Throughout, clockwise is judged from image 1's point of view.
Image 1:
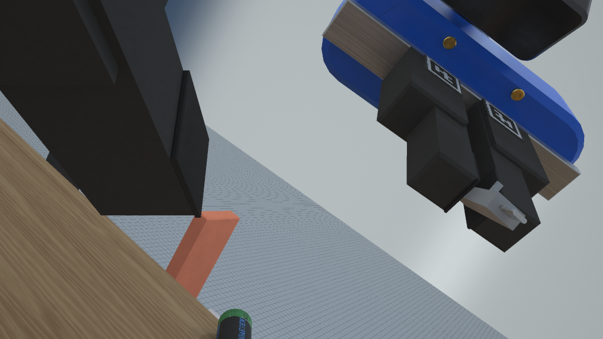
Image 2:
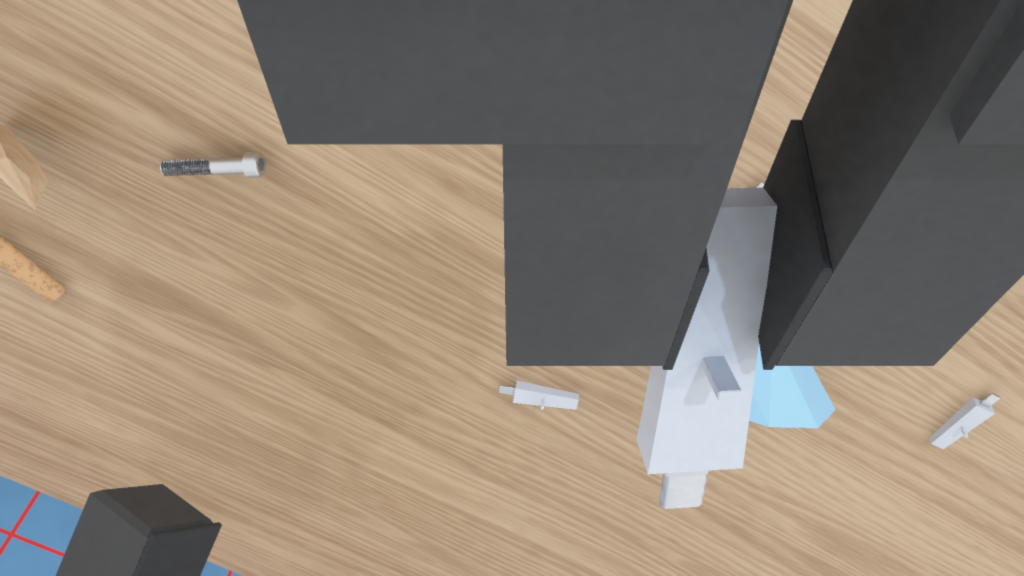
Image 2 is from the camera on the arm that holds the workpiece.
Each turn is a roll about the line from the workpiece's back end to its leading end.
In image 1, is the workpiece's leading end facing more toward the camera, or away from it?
toward
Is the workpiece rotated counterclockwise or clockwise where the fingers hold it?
clockwise
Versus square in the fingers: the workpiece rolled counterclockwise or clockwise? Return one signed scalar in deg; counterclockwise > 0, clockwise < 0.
-6
